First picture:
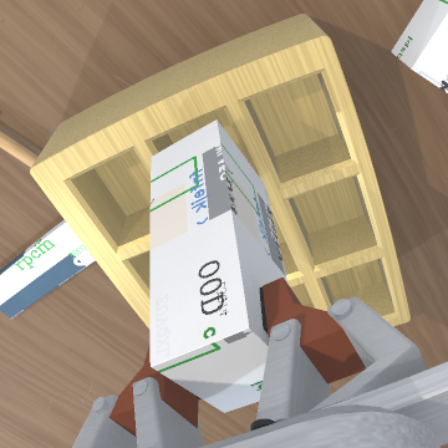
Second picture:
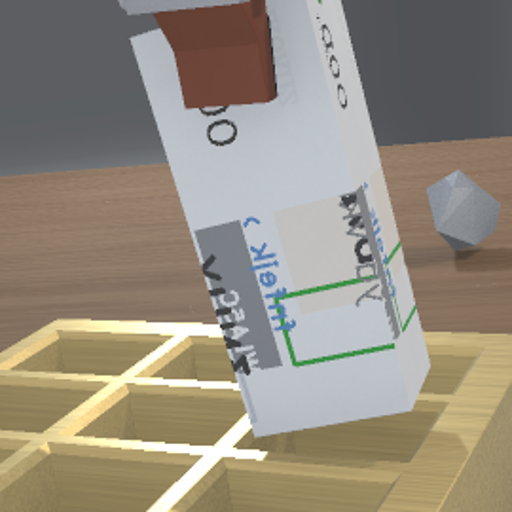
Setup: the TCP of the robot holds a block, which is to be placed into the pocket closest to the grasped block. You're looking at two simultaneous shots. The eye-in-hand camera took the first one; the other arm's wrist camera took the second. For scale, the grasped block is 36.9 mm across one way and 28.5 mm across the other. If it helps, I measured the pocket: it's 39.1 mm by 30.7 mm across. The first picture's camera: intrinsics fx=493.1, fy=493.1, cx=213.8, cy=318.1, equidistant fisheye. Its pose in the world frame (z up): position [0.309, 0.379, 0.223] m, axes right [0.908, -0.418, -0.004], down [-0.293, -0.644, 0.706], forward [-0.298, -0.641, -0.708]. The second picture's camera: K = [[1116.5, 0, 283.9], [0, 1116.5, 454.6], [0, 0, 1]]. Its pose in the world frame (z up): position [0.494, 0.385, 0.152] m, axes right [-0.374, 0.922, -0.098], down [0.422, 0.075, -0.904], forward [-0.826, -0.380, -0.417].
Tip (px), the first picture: (210, 170)
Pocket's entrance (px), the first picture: (208, 167)
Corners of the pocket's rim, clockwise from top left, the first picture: (151, 142), (223, 111), (262, 192), (195, 218)
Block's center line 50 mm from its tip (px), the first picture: (222, 268)
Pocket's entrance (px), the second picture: (342, 424)
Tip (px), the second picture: (344, 401)
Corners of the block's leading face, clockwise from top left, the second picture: (287, 392), (430, 366), (411, 411), (254, 437)
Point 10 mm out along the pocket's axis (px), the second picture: (338, 385)
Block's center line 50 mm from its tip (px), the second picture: (286, 190)
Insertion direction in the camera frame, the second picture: [0.10, 0.90, 0.42]
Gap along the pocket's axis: 6.7 mm
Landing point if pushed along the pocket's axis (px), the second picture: (347, 427)
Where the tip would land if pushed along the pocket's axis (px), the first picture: (210, 162)

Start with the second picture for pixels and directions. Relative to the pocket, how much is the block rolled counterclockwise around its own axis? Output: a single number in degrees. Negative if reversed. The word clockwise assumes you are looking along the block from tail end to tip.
7

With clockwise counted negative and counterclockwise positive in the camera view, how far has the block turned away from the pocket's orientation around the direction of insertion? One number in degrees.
+7°

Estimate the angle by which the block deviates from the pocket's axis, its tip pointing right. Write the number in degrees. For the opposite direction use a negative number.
10

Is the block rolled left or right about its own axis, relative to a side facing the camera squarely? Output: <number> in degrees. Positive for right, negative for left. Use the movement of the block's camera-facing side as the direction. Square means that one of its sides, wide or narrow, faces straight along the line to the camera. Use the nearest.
-18

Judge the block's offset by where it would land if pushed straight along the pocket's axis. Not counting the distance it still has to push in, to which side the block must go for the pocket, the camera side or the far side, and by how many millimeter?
To the far side, 2.1 mm.

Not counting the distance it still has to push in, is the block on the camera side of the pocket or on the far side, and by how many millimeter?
On the camera side, 2.1 mm.

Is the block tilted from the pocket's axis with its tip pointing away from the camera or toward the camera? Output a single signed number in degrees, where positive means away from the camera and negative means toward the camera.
-4

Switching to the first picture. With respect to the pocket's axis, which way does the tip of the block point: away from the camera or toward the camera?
Toward
